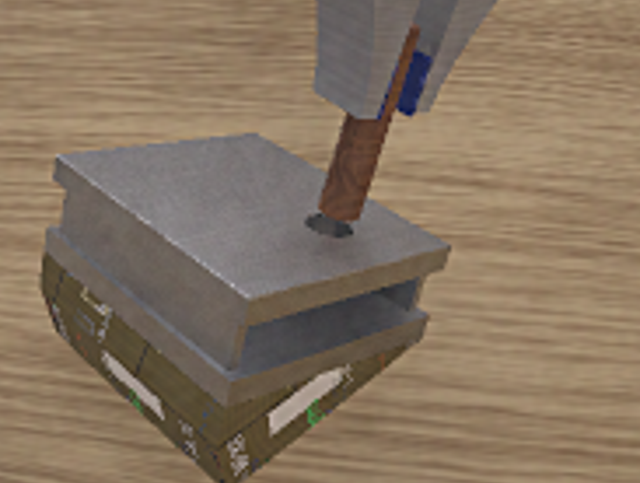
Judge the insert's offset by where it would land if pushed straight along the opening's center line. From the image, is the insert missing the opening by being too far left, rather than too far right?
No
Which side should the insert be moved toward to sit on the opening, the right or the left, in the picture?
left
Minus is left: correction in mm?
-1.4 mm
